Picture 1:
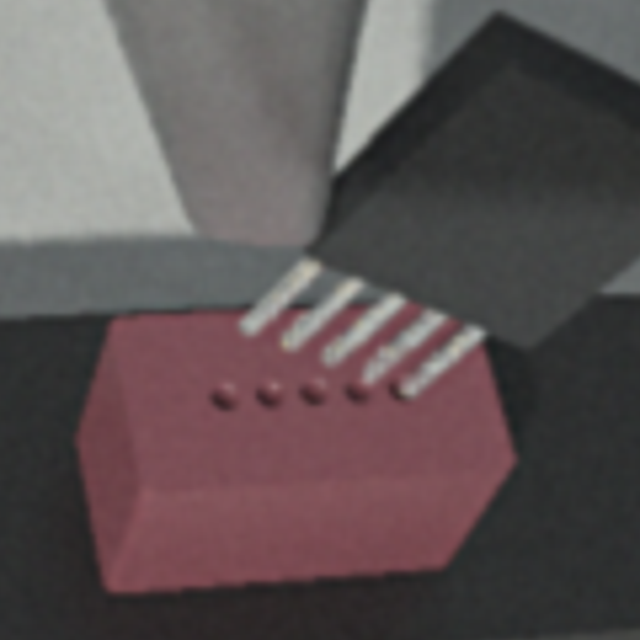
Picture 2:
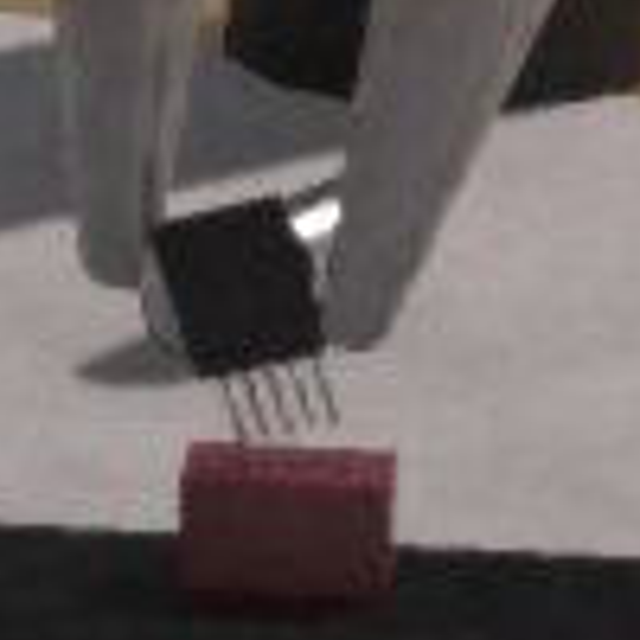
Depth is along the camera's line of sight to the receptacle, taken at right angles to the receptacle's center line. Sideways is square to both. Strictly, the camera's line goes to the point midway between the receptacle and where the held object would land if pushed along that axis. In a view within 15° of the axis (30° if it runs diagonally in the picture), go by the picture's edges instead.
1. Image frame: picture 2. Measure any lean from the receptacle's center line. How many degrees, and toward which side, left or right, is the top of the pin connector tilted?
20 degrees, left
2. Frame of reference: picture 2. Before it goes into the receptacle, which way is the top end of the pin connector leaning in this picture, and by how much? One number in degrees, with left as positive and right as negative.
20°
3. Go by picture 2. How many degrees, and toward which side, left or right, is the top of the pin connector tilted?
20 degrees, left
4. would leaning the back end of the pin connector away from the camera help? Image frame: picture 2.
no
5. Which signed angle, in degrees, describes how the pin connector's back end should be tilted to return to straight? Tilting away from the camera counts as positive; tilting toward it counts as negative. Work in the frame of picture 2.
-2°
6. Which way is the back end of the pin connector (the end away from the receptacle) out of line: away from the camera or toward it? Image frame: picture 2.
Away from the camera
